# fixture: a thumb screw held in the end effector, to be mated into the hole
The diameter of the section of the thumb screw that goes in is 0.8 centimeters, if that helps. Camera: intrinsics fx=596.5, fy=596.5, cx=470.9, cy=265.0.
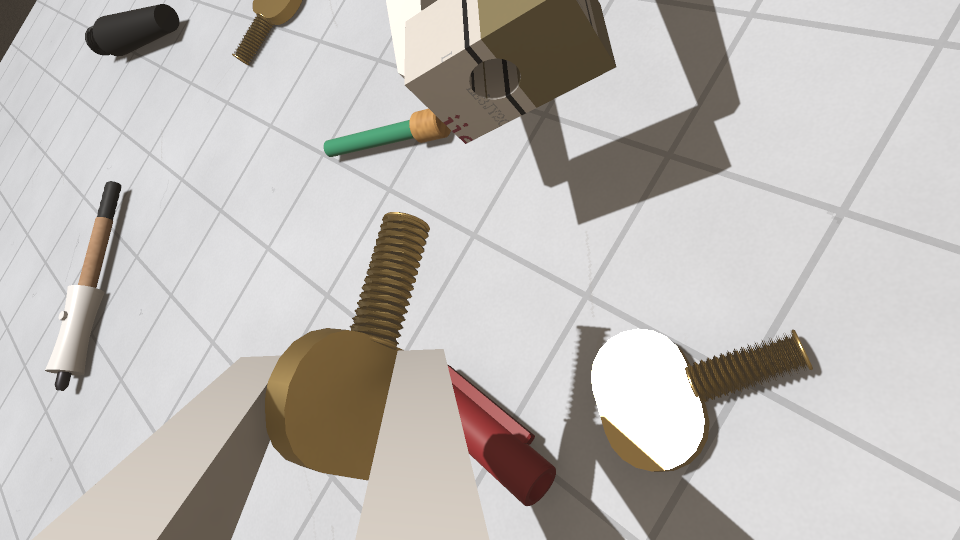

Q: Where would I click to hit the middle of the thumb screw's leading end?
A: (407, 221)

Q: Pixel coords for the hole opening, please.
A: (495, 79)

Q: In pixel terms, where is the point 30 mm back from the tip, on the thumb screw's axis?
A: (353, 407)

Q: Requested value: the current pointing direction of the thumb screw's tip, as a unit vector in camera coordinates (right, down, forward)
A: [0.23, -0.93, 0.30]

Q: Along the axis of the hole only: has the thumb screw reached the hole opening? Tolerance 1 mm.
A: No

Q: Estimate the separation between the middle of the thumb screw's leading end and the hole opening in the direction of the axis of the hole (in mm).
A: 24.4 mm

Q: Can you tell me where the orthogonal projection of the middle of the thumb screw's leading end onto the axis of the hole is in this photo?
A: (506, 191)

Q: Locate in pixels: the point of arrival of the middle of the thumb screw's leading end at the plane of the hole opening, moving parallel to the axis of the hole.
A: (408, 112)

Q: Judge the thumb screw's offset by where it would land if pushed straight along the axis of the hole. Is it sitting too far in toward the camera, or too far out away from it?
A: Too far out away from it

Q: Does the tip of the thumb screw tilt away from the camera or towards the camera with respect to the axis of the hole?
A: Towards

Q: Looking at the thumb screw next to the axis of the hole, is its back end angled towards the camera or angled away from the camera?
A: Away

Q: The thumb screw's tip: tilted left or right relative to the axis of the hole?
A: Right

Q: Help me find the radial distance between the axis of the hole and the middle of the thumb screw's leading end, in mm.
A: 17.1 mm
